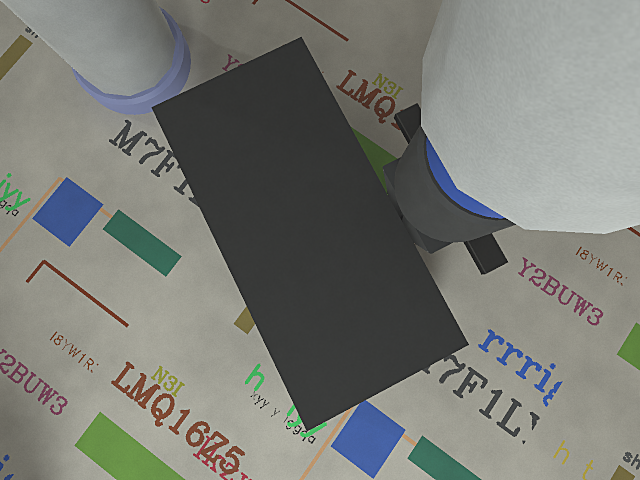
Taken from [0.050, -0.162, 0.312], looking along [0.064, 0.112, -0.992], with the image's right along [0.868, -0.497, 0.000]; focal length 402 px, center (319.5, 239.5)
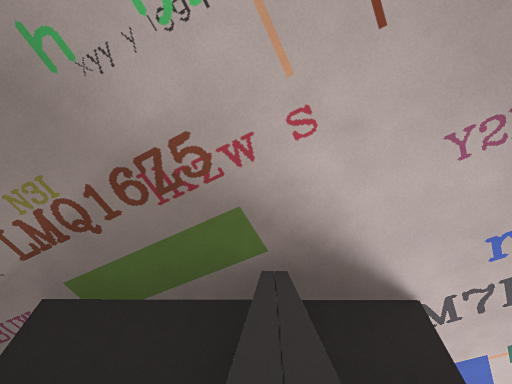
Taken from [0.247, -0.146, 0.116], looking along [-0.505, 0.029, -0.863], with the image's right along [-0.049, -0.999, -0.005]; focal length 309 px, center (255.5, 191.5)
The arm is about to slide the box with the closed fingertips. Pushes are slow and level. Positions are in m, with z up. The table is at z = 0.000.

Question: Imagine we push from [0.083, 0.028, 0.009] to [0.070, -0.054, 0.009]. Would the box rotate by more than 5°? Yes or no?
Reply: No
